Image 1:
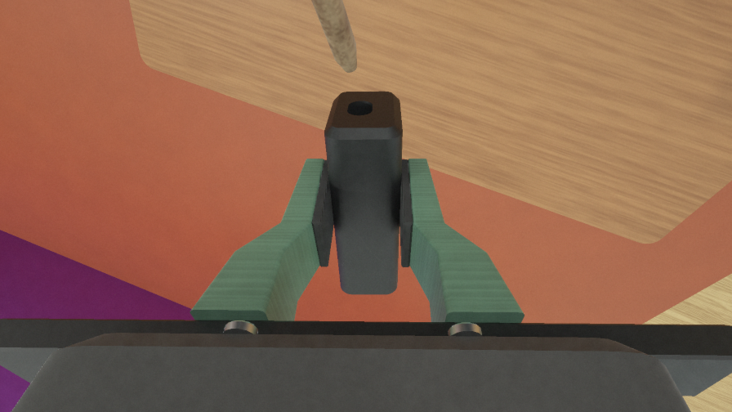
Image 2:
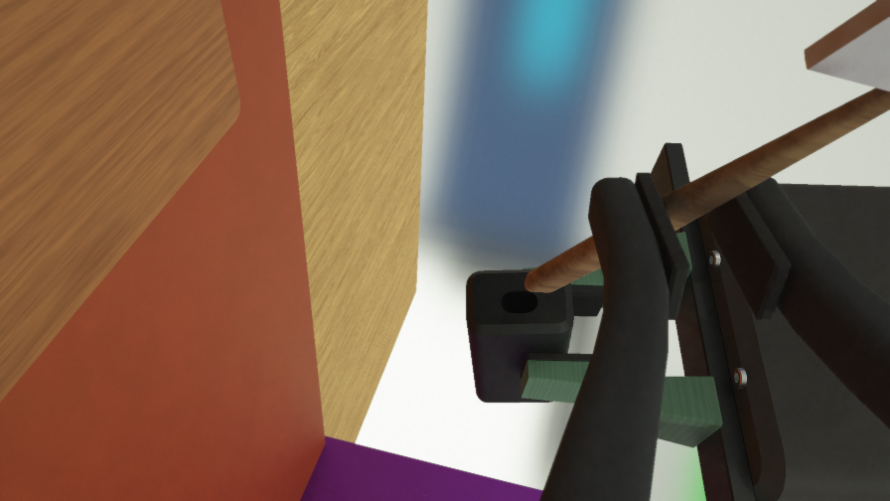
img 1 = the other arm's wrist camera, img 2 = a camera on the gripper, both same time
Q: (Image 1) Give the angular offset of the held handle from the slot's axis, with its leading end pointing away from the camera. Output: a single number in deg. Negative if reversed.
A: 25
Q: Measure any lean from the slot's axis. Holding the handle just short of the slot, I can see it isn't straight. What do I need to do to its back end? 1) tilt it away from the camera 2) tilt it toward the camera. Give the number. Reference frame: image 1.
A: 1
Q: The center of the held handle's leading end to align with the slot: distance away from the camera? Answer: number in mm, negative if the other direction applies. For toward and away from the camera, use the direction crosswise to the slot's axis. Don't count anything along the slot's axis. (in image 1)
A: 3.0
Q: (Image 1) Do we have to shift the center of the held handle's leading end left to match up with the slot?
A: no
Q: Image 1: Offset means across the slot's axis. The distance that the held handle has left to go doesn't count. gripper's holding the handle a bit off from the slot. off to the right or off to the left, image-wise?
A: to the left
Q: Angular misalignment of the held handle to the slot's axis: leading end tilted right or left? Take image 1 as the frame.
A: right
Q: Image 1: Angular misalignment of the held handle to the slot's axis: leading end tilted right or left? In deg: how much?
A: right, 13°
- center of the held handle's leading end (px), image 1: (350, 64)
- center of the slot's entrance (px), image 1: (360, 107)
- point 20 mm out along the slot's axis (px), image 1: (356, 20)
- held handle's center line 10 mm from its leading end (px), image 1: (336, 26)
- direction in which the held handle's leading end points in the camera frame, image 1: [0.22, 0.46, 0.86]
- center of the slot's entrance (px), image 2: (519, 301)
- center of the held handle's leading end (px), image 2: (533, 285)
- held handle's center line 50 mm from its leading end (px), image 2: (670, 212)
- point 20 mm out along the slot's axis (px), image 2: (520, 262)
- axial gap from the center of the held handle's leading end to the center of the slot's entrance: 11.4 mm
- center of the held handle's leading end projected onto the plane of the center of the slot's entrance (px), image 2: (532, 307)
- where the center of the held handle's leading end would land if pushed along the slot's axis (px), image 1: (353, 113)
